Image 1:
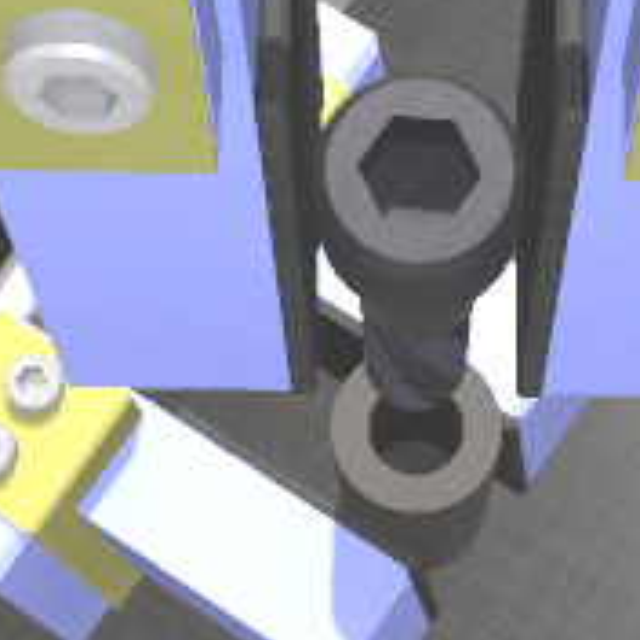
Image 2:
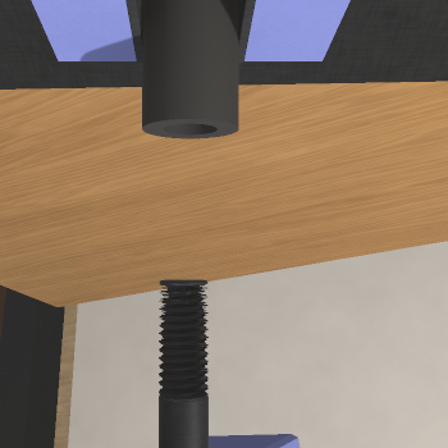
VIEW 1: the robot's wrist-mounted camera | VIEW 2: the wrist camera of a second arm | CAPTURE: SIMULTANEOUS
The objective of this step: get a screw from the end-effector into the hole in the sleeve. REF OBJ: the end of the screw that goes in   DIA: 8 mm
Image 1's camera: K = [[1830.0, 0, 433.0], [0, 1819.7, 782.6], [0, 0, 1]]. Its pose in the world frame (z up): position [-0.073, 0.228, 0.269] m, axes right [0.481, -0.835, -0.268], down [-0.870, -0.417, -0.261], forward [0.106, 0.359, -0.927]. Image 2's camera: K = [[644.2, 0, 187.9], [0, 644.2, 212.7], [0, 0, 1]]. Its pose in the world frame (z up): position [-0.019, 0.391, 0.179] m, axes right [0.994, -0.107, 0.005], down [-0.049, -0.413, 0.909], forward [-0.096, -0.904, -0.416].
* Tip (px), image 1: (415, 362)
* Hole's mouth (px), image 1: (416, 428)
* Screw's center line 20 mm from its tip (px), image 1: (417, 274)
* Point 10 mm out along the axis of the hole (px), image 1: (416, 398)
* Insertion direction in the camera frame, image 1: [-0.02, 0.06, 1.00]
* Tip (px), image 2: (183, 280)
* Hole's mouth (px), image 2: (190, 129)
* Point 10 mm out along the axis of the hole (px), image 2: (190, 191)
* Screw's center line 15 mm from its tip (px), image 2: (183, 376)
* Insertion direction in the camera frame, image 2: [0.00, -1.00, 0.07]
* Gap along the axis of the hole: 24.1 mm
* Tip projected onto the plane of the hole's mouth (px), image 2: (183, 130)
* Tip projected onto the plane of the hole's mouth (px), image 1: (413, 441)
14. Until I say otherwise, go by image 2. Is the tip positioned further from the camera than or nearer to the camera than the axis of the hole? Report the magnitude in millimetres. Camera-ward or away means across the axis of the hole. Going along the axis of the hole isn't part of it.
Further, 0.5 mm
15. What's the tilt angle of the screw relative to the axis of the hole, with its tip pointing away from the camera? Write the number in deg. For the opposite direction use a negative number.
0
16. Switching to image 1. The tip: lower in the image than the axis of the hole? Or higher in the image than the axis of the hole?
Lower
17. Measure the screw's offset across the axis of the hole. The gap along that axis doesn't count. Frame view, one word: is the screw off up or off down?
down
